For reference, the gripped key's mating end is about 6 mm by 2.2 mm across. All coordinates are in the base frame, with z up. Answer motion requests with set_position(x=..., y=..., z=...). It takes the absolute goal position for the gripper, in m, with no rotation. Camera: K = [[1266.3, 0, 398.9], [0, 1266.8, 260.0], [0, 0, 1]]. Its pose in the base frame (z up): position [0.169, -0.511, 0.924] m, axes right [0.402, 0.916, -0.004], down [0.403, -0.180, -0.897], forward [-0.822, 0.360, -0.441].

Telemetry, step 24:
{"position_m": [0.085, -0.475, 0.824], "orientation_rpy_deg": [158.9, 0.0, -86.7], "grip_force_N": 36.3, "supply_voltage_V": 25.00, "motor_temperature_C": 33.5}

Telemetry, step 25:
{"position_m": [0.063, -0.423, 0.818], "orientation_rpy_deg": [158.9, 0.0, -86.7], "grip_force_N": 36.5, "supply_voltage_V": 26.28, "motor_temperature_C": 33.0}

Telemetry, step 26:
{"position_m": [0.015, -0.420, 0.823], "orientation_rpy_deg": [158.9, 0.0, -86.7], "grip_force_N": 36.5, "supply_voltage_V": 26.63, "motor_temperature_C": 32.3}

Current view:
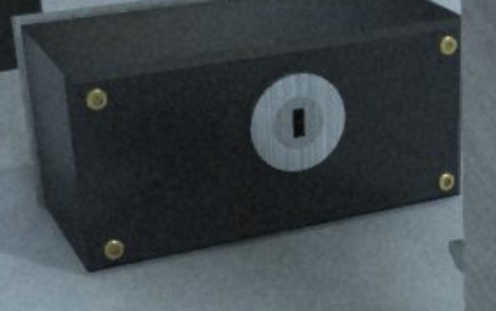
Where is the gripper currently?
[0.015, -0.420, 0.823]
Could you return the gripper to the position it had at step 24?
set_position(x=0.085, y=-0.475, z=0.824)
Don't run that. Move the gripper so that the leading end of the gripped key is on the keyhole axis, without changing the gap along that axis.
set_position(x=0.015, y=-0.420, z=0.823)
